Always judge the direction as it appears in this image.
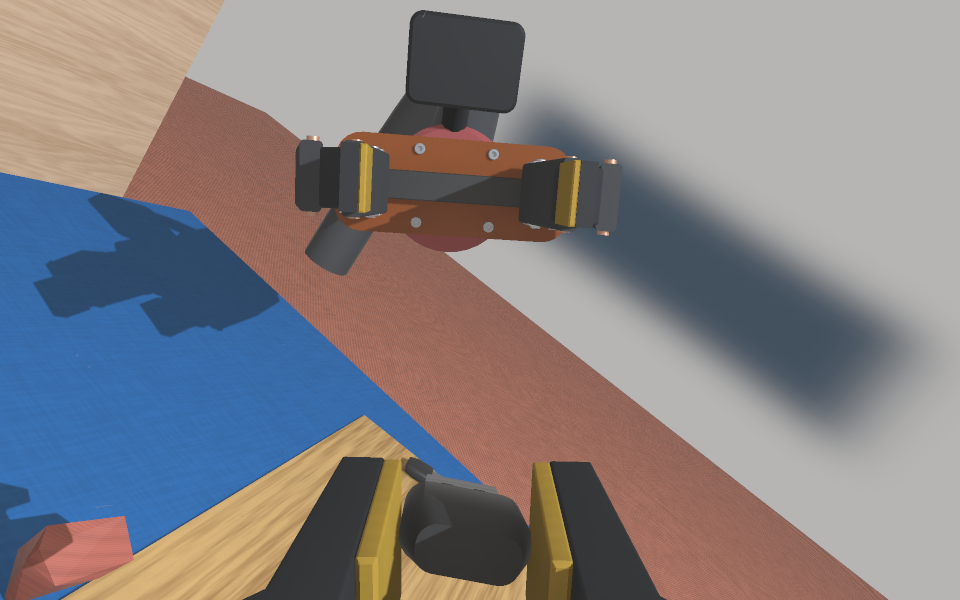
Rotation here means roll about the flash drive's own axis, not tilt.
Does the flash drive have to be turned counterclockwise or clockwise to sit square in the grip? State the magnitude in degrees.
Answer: Counterclockwise, 10°
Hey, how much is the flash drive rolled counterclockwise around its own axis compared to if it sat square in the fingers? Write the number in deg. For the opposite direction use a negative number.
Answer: -10
